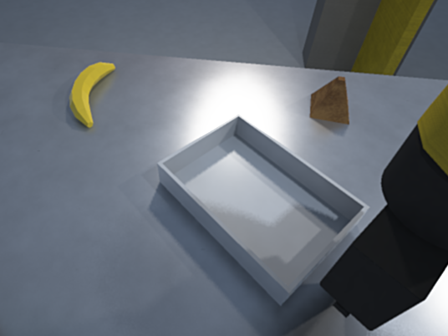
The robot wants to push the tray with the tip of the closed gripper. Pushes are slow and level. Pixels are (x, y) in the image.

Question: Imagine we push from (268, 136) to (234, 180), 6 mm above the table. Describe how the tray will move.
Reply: It slides, and turns counterclockwise by about 20° (seen from above).
